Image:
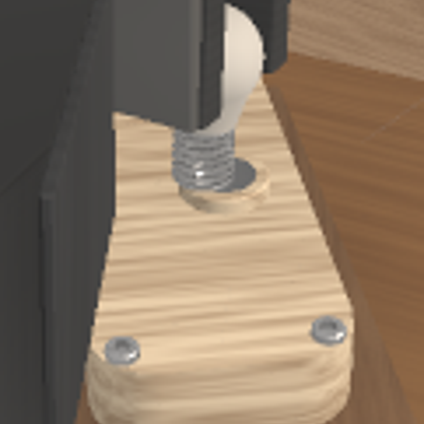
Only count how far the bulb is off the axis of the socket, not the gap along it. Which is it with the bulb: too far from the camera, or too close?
Too close to the camera, 3.5 mm.

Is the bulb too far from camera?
No

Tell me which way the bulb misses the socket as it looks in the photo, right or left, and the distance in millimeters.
Left, 4.1 millimeters

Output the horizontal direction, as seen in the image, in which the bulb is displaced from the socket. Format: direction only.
left
